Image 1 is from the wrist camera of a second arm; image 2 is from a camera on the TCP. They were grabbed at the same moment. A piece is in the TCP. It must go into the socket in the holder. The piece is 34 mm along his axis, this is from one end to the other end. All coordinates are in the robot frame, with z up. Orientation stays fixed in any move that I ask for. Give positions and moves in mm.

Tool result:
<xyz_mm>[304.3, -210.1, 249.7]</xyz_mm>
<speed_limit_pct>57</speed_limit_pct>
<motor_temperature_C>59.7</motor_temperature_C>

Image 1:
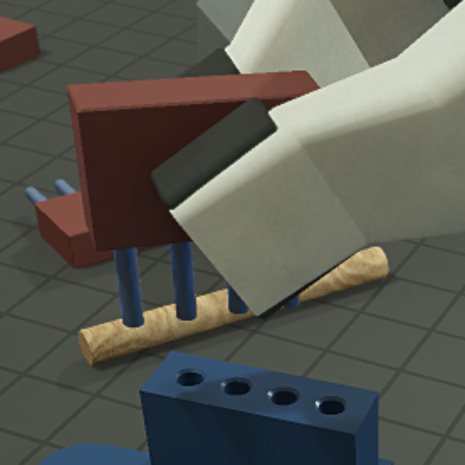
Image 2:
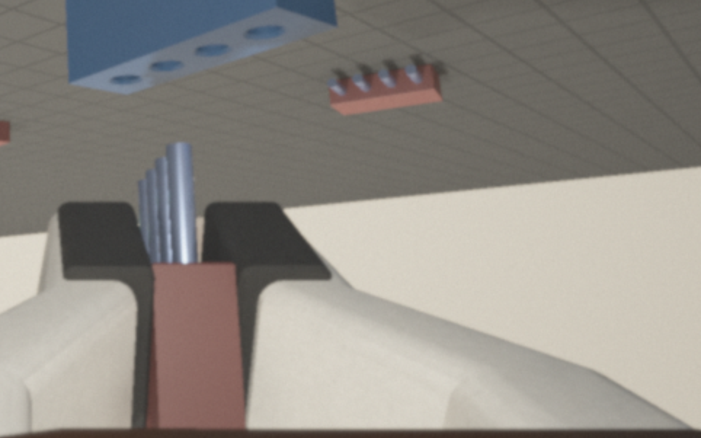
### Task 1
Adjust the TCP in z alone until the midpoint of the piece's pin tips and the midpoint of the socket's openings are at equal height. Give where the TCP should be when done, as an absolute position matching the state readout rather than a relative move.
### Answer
[304.3, -210.1, 236.3]

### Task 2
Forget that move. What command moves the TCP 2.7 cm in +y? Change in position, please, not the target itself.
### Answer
[0.0, 27.0, 0.0]
